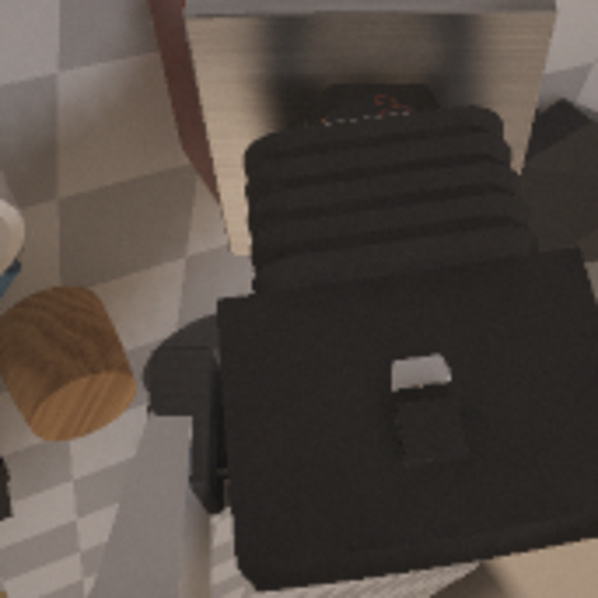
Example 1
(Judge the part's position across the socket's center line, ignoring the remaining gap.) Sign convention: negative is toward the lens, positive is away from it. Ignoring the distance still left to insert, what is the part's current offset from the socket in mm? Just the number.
-3.4
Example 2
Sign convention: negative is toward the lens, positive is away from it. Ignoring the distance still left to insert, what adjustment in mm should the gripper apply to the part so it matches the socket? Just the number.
3.4
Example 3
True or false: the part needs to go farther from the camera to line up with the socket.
True
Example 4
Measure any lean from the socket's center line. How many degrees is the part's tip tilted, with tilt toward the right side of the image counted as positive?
-6.4°
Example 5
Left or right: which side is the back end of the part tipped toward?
Right
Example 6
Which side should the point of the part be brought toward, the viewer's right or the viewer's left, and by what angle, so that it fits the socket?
The viewer's right, 6.4°
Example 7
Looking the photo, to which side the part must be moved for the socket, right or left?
Right
